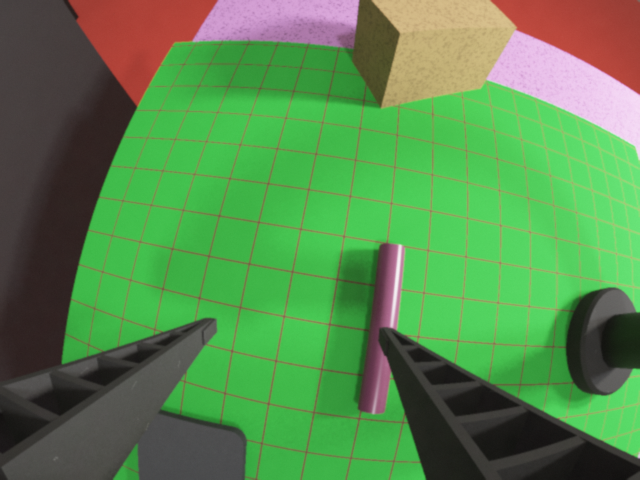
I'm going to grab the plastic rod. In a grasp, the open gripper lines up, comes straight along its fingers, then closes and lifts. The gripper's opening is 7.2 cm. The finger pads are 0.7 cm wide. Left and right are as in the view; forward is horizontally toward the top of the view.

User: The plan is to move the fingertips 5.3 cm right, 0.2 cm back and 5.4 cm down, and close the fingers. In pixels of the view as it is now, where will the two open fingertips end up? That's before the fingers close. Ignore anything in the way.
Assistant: [330, 330] and [443, 330]

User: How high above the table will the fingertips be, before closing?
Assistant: 0.6 cm

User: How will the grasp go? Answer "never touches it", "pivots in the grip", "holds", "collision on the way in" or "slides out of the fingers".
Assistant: holds

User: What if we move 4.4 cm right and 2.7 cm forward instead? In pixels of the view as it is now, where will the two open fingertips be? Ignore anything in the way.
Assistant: [315, 266] and [466, 270]

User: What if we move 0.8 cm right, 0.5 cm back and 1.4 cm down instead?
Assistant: [240, 336] and [388, 342]

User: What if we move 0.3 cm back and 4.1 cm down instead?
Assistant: [239, 329] and [365, 336]

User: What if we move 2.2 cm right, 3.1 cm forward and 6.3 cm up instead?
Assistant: [229, 210] and [491, 222]
